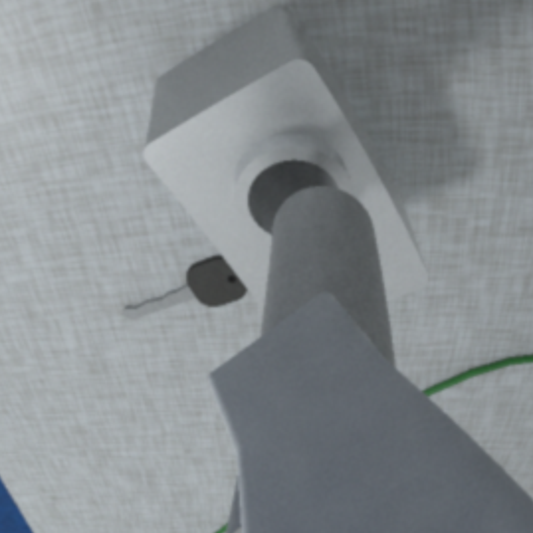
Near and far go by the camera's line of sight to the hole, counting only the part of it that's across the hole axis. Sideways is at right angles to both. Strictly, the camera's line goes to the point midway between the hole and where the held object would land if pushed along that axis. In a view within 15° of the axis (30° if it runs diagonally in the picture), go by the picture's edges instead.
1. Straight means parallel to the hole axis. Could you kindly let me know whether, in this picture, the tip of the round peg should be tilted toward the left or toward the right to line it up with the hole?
The tip should be tilted toward the left.

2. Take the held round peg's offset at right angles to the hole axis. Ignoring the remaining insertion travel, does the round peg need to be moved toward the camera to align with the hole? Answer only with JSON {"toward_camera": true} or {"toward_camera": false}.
{"toward_camera": false}

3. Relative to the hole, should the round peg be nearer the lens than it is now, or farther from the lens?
Farther

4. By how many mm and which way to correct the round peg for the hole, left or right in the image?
6 mm left

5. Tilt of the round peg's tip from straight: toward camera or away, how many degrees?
Away, 10°
